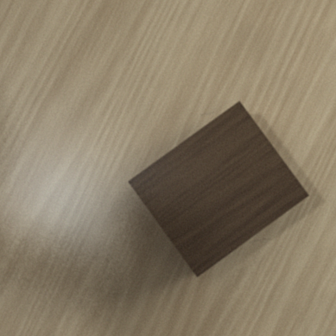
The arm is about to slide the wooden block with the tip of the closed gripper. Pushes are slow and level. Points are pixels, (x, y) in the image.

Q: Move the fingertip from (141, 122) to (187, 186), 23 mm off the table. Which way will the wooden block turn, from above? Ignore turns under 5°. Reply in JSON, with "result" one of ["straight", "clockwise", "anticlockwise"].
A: {"result": "anticlockwise"}
